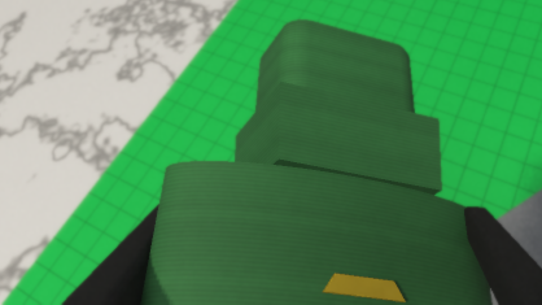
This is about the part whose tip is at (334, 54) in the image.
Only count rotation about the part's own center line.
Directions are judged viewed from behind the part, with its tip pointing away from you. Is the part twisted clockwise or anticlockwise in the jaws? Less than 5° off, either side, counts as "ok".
clockwise
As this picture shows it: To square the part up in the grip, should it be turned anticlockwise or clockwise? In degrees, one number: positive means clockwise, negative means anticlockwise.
-24
